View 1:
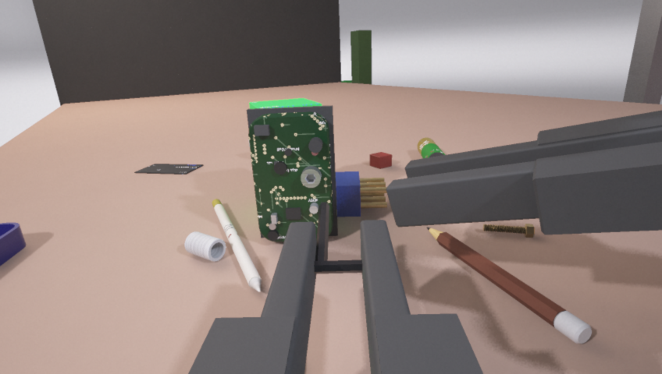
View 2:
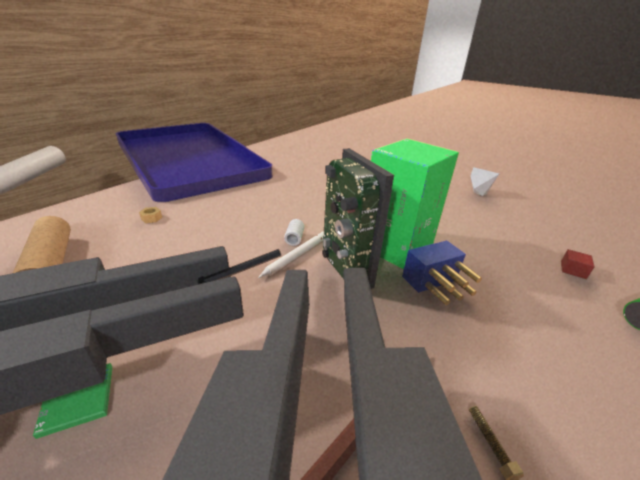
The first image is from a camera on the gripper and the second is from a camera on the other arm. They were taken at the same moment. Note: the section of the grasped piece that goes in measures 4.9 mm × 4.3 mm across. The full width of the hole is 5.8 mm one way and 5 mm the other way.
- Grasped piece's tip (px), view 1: (324, 205)
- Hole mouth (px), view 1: (310, 178)
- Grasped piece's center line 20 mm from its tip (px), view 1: (323, 229)
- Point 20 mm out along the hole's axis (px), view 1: (307, 189)
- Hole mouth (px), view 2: (339, 229)
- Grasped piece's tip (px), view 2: (280, 252)
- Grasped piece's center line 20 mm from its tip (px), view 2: (247, 265)
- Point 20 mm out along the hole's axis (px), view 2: (311, 235)
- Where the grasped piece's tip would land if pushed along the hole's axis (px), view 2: (346, 237)
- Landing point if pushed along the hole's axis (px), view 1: (327, 178)

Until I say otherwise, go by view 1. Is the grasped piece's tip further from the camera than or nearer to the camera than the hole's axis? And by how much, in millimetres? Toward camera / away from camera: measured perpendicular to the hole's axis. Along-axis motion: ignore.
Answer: Nearer, 2.2 mm

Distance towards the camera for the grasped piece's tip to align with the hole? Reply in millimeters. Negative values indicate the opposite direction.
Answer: -2.2

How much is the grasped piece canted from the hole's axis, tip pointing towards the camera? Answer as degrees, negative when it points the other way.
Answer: 10

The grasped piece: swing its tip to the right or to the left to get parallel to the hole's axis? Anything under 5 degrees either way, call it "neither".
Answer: neither

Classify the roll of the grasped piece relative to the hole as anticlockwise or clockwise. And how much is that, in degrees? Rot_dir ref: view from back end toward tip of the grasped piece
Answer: Can't tell exactly from this view: probably between 13 degrees clockwise and 17 degrees anticlockwise. I'd look again from closer, or from another side.

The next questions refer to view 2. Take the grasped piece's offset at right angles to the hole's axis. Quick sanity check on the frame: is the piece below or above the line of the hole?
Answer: Below

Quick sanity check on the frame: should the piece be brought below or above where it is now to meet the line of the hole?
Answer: Above
